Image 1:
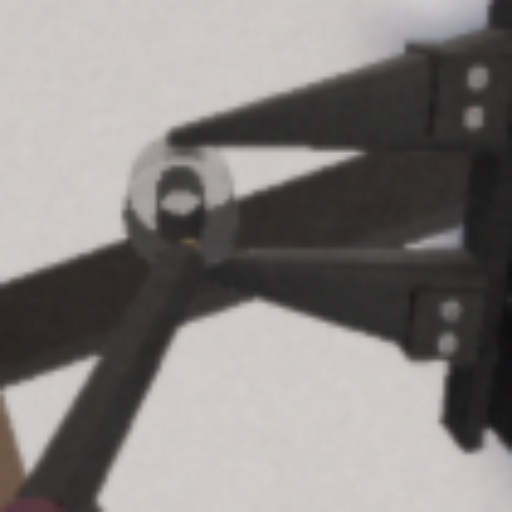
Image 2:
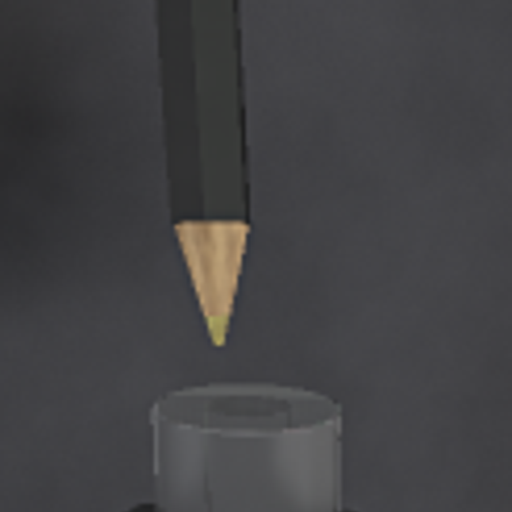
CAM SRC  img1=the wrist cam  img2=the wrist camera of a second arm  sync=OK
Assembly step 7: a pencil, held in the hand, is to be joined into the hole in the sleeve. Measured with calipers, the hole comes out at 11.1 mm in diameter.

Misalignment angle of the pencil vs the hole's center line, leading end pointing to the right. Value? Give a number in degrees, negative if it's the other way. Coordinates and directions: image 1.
10

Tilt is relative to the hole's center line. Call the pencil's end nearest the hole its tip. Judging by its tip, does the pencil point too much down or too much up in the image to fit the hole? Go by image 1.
up

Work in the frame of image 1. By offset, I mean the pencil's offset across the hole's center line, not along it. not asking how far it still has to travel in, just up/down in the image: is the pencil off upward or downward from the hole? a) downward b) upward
a

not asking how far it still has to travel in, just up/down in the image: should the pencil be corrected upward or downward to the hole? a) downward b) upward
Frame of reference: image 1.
b
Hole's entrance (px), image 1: [180, 218]
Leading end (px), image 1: [193, 243]
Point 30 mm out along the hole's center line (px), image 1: [181, 252]
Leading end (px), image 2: [218, 344]
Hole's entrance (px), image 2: [248, 406]
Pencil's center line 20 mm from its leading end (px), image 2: [208, 178]
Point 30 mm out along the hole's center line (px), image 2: [246, 165]
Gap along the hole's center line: 8.5 mm
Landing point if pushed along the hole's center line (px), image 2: [220, 410]
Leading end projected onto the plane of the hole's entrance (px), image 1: [193, 234]

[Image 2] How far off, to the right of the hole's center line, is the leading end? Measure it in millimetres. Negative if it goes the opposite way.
-3.6

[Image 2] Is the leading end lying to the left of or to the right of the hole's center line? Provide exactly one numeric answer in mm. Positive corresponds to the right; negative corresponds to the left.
-3.6

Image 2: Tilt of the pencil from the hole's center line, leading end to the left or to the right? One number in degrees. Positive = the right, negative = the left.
3
